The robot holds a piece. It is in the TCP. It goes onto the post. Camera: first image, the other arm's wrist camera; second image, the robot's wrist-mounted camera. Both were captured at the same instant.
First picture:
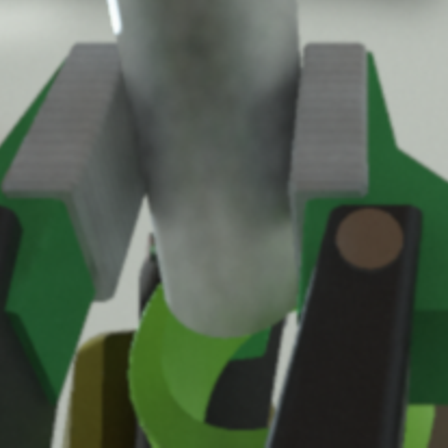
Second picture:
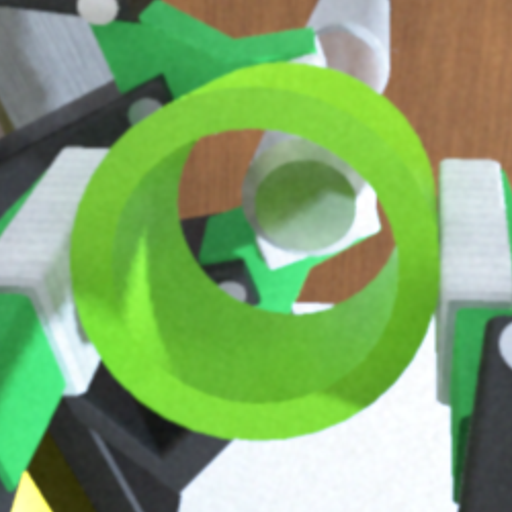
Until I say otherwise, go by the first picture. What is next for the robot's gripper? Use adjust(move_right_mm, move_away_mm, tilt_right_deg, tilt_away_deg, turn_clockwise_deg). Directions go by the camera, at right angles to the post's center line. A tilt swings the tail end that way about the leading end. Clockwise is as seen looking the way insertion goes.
adjust(-2.9, 0.9, -10, 2, 0)
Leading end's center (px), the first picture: (271, 312)
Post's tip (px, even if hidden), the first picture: (241, 281)
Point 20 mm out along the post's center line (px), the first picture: (256, 397)
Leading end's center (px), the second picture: (290, 205)
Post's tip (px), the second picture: (306, 206)
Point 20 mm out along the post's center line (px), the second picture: (279, 317)
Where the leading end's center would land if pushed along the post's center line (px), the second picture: (296, 185)
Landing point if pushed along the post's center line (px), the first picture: (268, 283)
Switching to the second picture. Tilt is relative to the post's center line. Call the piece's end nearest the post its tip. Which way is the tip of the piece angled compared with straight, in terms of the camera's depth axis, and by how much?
Away from the camera, 9°
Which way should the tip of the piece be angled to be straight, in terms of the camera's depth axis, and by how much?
Toward the camera, 9°
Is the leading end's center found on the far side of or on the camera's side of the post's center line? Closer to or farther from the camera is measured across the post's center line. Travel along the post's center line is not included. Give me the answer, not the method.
Camera's side
